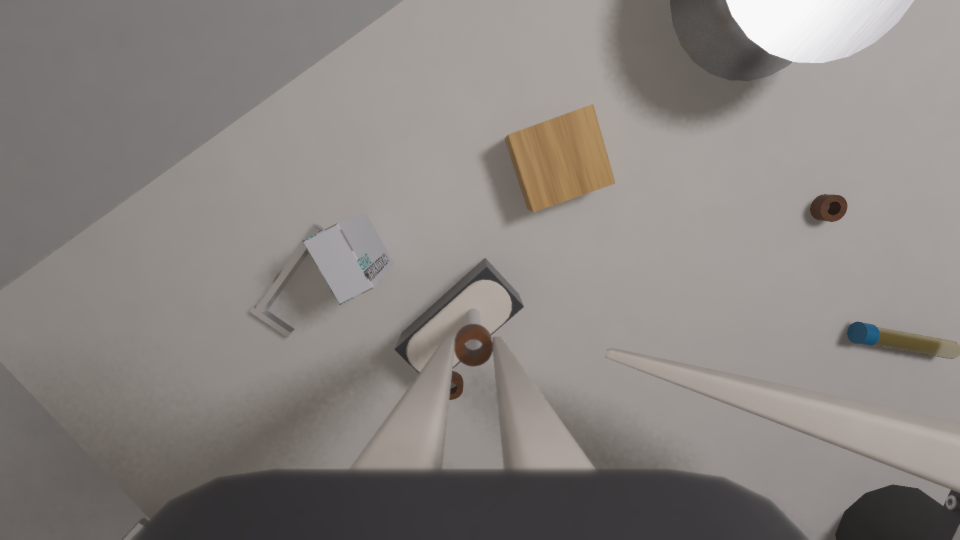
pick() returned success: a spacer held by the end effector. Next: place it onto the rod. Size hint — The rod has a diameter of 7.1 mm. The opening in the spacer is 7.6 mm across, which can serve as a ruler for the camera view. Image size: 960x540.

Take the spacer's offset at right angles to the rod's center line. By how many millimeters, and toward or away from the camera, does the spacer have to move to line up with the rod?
6 mm away from the camera.
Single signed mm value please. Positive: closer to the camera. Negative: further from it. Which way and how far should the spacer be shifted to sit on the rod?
-6
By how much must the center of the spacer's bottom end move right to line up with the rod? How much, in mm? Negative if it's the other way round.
0
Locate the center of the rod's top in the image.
(474, 347)
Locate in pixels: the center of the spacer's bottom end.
(473, 341)
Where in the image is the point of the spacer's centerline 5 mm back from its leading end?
(473, 345)
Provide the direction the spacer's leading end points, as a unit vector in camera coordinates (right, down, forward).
[-0.02, -0.21, 0.98]
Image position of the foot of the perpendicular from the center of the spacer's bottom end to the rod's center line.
(474, 354)
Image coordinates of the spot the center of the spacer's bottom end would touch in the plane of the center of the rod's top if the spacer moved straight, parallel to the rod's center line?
(473, 334)
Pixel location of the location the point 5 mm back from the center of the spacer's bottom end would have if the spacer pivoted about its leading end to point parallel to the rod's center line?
(473, 345)
